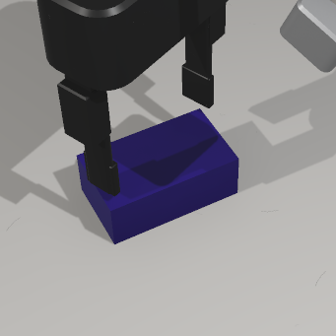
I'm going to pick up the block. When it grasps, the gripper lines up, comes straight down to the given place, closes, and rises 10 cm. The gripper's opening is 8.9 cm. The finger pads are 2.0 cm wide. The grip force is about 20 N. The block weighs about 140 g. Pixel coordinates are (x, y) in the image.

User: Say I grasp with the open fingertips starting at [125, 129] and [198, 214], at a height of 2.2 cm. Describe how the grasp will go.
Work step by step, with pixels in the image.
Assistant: Way in: clear.
The fingers overlap it by 1.2 cm from their tips.
Width at the pads: 5.3 cm
Once gripped, the pads press on it about 5° from head-on.
Weight: about 140 g
Center of mass: [158, 174], 0.1 cm horizontally from the middle of where it's gripped
The pads can hold that.
Answer: It's held firmly, and lifts cleanly.
